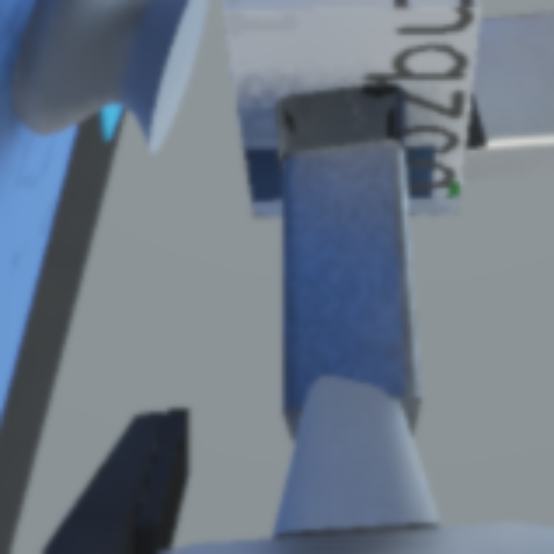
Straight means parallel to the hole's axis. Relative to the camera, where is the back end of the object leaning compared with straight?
Away from the camera

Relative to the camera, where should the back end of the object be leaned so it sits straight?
Toward the camera

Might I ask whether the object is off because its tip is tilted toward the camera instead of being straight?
Yes

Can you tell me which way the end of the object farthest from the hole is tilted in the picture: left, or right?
Right

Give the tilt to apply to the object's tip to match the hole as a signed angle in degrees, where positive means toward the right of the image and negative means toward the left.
+2.0°

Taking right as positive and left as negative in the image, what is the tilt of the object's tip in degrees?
-2.0°

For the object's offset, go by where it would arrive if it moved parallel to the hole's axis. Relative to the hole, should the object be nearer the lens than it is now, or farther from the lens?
Farther

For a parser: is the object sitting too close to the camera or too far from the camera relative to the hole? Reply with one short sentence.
It is too close to the camera.
